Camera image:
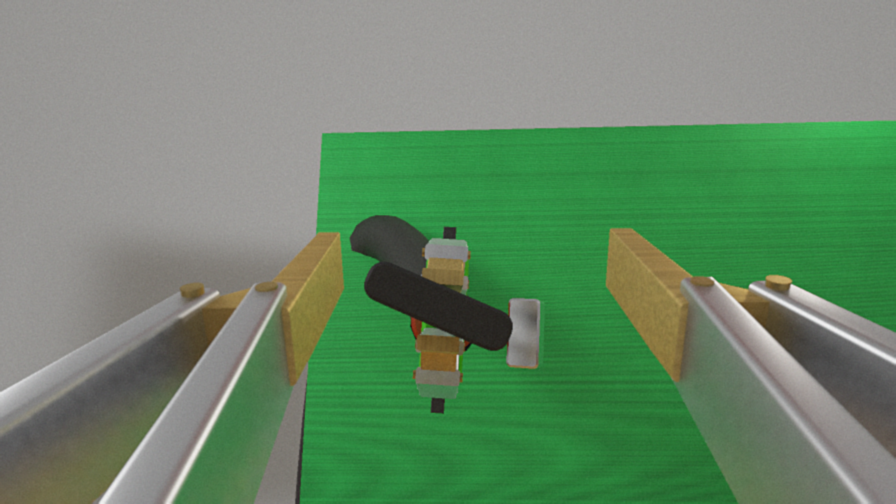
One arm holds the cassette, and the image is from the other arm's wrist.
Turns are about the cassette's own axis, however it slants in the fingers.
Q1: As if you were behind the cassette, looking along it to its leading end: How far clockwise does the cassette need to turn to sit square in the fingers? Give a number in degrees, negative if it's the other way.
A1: 19
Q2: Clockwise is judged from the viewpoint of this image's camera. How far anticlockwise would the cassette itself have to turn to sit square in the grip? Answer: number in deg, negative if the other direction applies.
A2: 19
